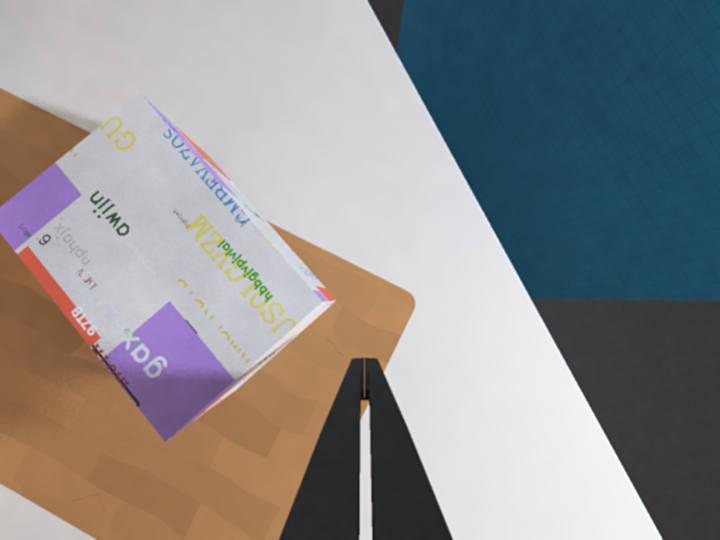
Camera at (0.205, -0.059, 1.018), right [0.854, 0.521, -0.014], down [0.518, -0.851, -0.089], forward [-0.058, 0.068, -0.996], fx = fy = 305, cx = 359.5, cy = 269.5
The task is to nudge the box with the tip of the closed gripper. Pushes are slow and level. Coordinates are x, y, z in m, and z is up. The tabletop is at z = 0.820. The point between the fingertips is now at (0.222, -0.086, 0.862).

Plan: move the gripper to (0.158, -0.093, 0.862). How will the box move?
It slides along with almost no turn.

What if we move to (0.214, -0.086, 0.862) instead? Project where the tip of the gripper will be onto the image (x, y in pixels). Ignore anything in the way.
(351, 353)

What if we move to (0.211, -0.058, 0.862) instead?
(375, 301)

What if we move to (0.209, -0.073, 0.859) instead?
(355, 323)
